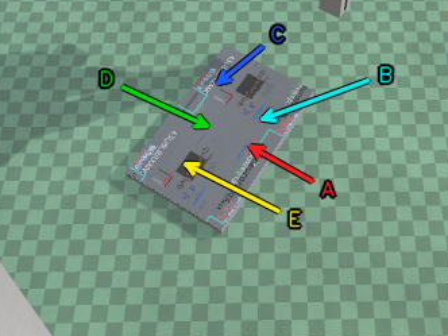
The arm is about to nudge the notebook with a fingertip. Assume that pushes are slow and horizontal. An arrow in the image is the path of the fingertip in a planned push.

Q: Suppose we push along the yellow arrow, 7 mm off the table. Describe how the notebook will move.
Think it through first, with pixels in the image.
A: The push goes from [278, 210] to [186, 164].
In the image, it goes mostly left.
The center of mass is at [223, 132].
The push's line passes below the center of mass.
Pushing left, below the center of mass, turns it clockwise.
Answer: It slides, and turns clockwise by about 35° (seen from above).
